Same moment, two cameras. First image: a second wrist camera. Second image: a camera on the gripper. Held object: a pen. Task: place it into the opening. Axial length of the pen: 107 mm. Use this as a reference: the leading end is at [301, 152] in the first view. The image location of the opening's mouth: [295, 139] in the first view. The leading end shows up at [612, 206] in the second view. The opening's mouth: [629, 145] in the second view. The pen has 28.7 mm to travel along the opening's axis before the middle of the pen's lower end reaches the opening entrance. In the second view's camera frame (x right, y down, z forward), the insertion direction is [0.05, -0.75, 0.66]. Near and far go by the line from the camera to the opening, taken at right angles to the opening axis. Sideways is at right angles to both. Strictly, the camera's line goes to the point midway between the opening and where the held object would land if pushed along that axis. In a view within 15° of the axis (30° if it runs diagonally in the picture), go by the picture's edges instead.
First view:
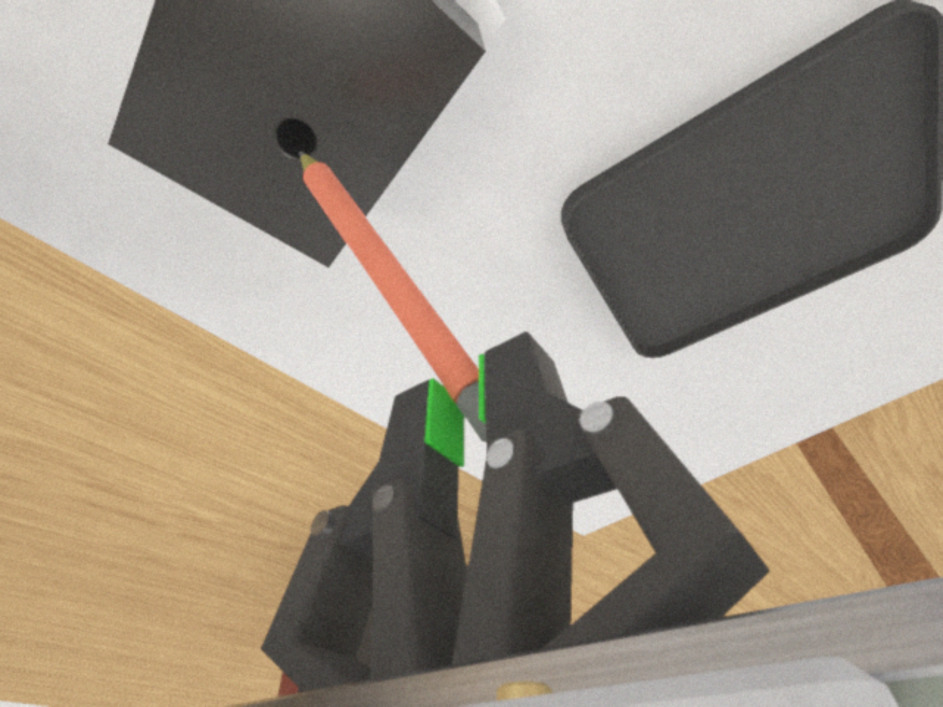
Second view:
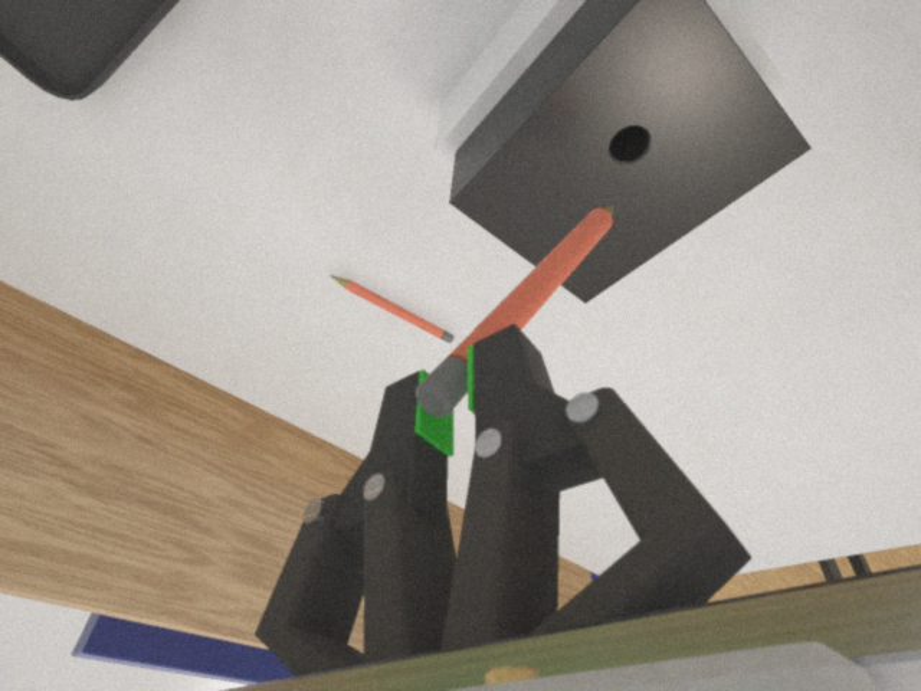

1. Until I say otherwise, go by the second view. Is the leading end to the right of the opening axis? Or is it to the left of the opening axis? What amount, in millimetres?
11.0 mm left

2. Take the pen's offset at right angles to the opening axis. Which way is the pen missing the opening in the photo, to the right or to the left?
It's missing it to the left.

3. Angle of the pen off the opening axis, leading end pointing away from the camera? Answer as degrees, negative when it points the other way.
23

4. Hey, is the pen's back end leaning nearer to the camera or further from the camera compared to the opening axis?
nearer

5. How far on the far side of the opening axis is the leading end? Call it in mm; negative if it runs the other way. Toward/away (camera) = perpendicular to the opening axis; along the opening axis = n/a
1.8

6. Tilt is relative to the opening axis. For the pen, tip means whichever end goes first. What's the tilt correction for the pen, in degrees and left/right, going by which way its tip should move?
20° left

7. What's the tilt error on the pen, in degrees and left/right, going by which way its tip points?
20° right

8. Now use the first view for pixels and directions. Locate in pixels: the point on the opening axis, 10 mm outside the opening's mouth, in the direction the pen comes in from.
[289, 151]

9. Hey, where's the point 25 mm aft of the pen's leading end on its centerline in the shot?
[333, 198]

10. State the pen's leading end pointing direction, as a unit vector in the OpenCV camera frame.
[-0.52, -0.69, 0.50]

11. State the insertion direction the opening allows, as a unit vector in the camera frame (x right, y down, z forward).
[-0.05, -0.69, 0.72]

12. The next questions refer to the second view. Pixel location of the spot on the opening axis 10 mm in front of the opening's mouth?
[634, 159]

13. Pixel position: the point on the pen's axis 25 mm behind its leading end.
[586, 234]

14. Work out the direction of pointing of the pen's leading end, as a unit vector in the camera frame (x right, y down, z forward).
[0.52, -0.53, 0.67]

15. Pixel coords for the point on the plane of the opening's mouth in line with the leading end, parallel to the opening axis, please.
[600, 162]

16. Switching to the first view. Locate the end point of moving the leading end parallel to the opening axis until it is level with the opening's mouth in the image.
[317, 118]

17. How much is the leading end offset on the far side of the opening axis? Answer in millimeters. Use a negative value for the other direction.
-10.8
